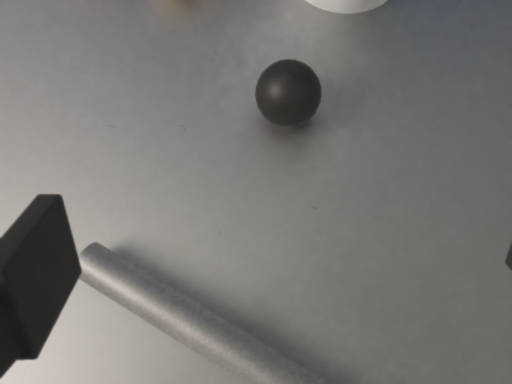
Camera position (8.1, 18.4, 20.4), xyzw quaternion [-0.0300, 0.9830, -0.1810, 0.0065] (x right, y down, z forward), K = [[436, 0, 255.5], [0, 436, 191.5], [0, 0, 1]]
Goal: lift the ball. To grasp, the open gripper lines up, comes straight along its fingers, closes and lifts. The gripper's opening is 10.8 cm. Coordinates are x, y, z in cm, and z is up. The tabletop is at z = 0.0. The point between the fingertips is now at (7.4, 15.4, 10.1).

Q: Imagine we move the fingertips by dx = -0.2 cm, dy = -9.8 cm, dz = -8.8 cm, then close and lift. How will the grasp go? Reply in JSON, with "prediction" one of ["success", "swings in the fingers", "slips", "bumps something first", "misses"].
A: {"prediction": "success"}

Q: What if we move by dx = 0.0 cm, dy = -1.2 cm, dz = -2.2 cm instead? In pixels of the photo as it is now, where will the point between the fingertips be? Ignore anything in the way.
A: (290, 210)

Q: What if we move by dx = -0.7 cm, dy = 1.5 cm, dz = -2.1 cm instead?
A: (313, 305)

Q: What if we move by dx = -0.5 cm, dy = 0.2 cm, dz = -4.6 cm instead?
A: (299, 275)

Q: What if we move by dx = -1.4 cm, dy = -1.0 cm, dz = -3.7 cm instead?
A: (329, 234)
